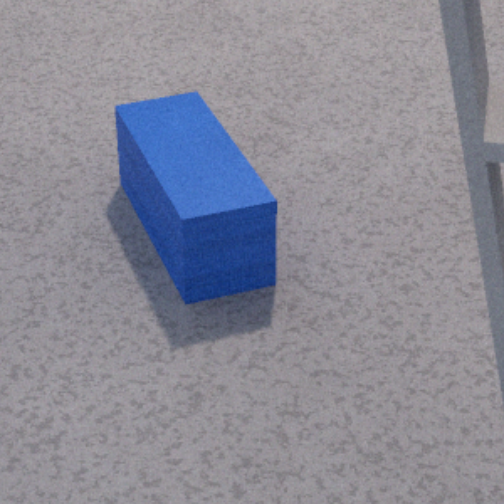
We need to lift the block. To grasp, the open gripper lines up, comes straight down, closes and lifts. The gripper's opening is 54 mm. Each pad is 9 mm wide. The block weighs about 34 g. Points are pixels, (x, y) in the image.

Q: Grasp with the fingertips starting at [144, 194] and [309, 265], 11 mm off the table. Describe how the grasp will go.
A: A finger hits the block on the way in.
